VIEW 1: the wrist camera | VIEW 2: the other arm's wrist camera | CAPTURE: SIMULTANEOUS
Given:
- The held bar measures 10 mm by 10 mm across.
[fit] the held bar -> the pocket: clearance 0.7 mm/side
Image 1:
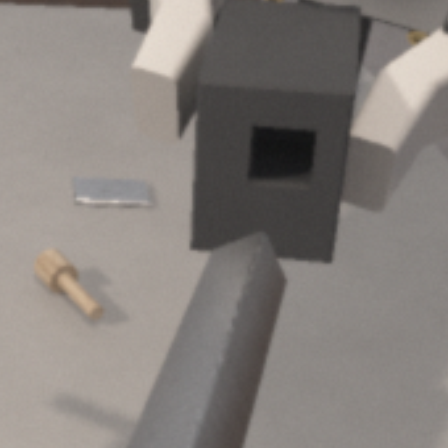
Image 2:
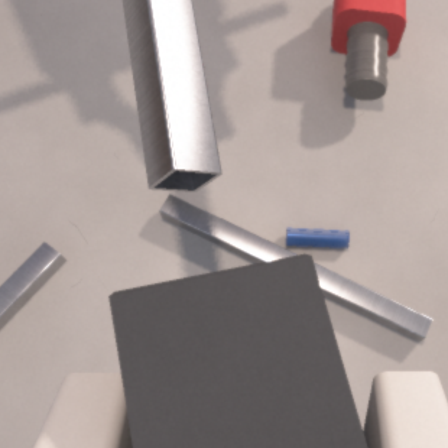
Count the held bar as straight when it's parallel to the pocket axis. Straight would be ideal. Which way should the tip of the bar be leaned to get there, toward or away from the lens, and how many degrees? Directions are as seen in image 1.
Toward the lens, 8°
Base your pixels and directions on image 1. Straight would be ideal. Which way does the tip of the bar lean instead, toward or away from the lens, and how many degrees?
Away from the lens, 8°
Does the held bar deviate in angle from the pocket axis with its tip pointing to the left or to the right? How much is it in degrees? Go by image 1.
right, 3°
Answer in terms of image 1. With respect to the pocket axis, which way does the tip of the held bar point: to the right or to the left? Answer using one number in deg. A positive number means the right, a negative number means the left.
3
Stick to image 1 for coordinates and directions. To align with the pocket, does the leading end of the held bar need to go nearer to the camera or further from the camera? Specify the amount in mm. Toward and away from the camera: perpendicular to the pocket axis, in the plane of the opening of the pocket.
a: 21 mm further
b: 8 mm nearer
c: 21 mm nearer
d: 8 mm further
b
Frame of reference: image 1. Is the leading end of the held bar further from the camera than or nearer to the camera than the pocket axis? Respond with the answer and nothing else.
further
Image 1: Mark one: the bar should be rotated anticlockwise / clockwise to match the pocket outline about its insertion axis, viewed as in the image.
clockwise
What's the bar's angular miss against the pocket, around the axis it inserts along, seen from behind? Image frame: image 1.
29 degrees counterclockwise
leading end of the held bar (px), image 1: (248, 267)
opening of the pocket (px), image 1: (281, 158)
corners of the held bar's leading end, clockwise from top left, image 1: (209, 251), (264, 229), (288, 283), (233, 303)
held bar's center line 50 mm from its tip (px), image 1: (196, 419)
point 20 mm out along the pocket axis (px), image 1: (272, 211)
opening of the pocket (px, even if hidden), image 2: (197, 302)
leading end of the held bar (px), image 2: (185, 181)
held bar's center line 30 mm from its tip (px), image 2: (162, 34)
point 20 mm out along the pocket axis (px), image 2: (172, 186)
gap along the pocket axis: 25 mm
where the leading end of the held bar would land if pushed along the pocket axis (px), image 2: (214, 312)
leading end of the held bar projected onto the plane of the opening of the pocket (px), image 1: (261, 197)
